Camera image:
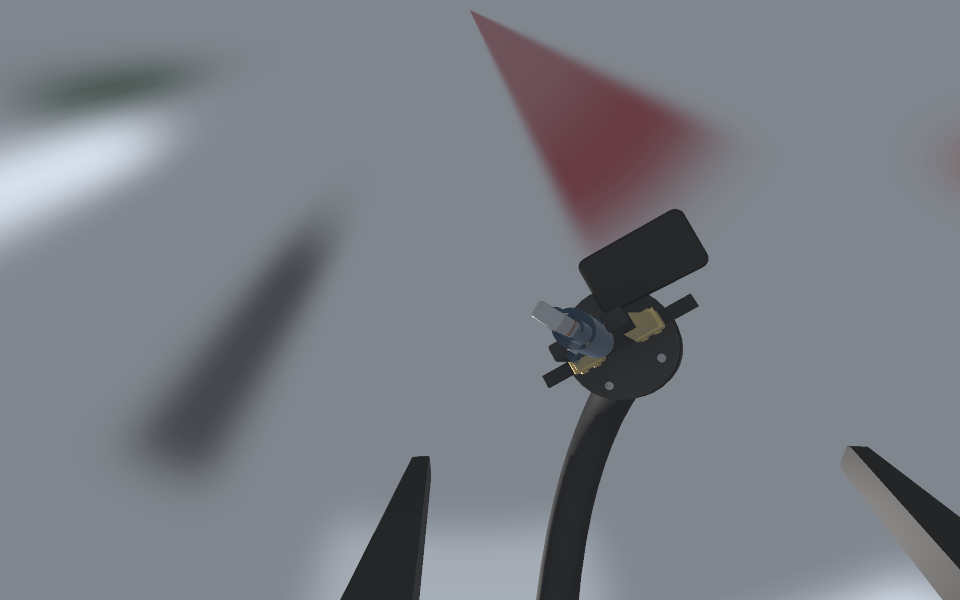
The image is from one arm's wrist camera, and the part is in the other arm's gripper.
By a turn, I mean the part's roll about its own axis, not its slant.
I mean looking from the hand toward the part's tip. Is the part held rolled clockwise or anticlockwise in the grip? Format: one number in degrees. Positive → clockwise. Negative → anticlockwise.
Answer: 28

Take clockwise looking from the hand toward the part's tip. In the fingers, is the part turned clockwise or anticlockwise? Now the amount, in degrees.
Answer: 28 degrees clockwise

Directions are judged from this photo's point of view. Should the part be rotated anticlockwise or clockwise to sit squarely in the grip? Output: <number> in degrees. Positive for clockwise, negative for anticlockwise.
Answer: 28

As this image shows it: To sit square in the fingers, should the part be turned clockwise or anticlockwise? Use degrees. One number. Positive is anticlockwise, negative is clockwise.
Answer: -28
